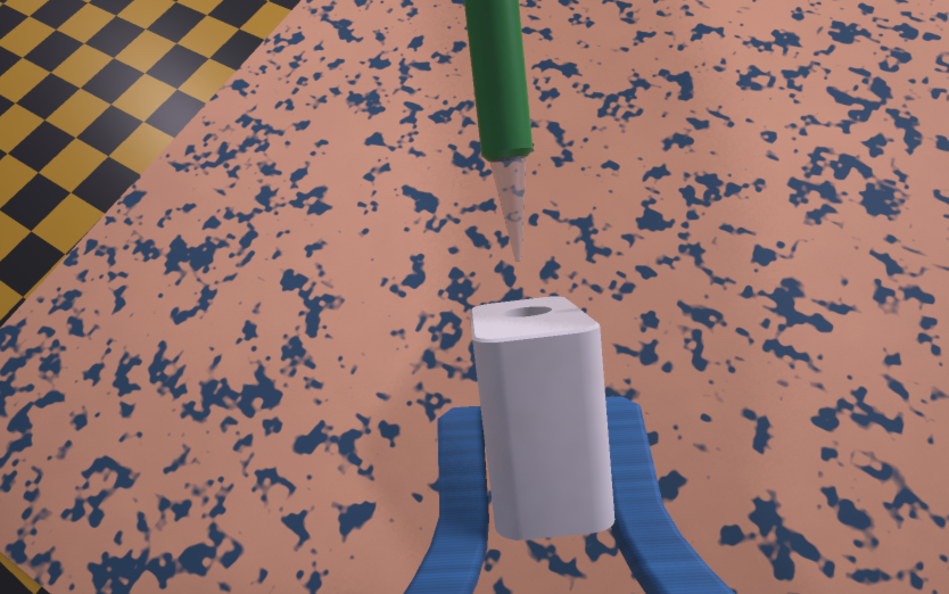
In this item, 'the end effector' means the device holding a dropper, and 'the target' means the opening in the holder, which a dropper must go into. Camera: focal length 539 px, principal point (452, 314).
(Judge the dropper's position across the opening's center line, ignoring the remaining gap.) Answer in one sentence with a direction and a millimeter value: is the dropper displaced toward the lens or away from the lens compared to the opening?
It is displaced 2.9 mm toward the lens.
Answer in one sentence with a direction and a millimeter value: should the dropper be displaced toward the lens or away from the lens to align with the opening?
It should be displaced 2.9 mm away from the lens.
